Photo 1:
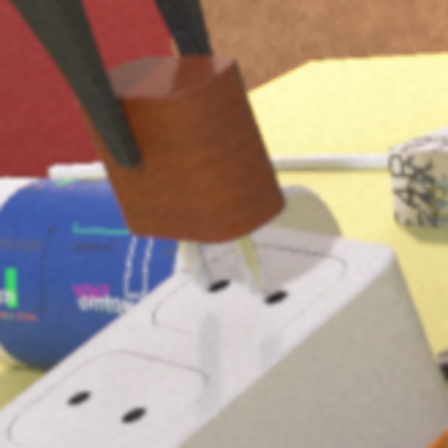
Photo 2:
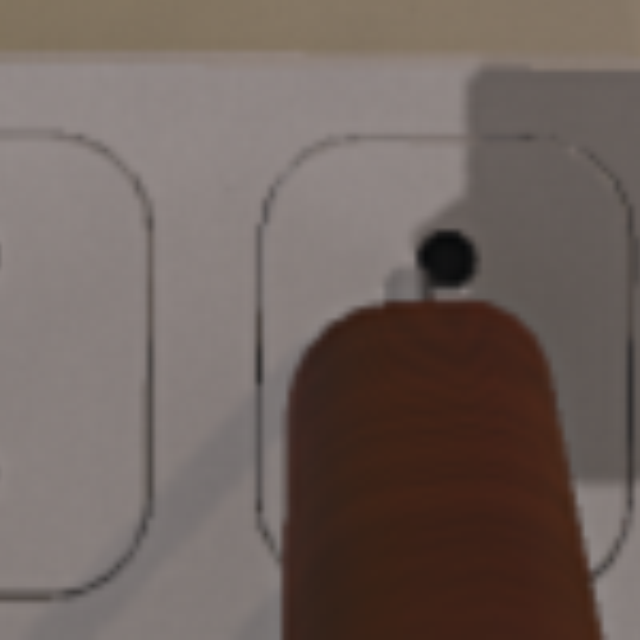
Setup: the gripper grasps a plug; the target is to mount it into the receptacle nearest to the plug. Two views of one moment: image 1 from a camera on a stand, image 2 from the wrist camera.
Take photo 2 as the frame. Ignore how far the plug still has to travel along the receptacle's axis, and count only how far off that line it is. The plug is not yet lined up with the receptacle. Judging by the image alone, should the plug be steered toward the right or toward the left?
Toward the right

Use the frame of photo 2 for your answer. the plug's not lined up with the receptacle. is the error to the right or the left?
to the left

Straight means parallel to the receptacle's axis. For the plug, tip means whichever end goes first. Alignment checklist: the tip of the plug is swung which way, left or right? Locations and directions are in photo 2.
left

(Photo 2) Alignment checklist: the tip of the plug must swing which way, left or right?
right

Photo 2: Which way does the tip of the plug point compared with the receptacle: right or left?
Left

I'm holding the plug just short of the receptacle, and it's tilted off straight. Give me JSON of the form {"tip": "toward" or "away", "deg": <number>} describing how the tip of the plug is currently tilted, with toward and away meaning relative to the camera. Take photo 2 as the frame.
{"tip": "away", "deg": 2}
